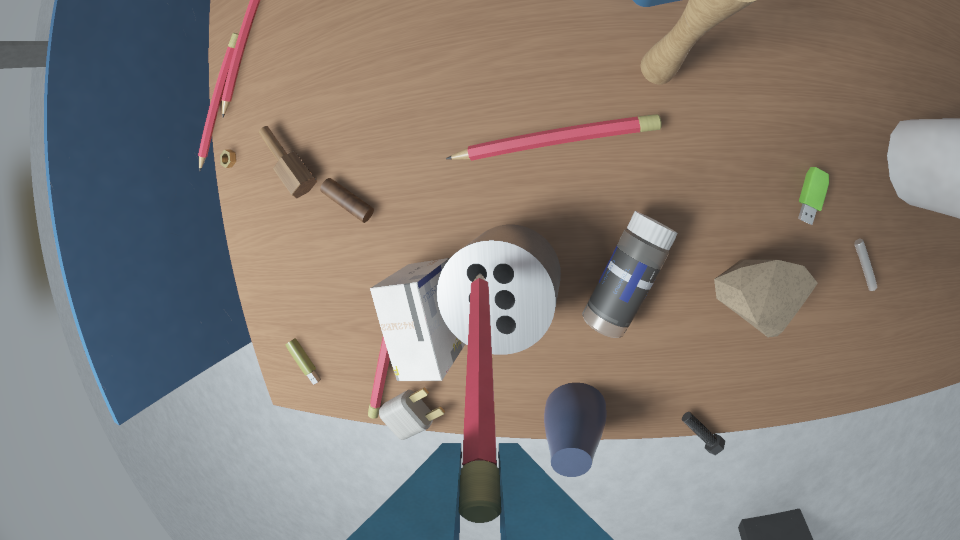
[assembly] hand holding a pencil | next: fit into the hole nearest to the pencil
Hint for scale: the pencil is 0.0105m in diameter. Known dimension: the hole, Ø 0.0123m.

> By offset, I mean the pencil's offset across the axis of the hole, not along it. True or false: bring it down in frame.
True
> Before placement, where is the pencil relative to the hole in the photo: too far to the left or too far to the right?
It's too far to the right.
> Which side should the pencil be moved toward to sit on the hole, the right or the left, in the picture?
left
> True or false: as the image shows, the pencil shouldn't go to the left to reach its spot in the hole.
False
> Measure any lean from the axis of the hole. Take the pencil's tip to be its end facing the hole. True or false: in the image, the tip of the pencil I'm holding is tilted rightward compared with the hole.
False
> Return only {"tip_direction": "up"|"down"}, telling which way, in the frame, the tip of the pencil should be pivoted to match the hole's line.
{"tip_direction": "down"}
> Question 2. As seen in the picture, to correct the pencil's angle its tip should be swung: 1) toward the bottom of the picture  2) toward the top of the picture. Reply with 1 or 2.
1
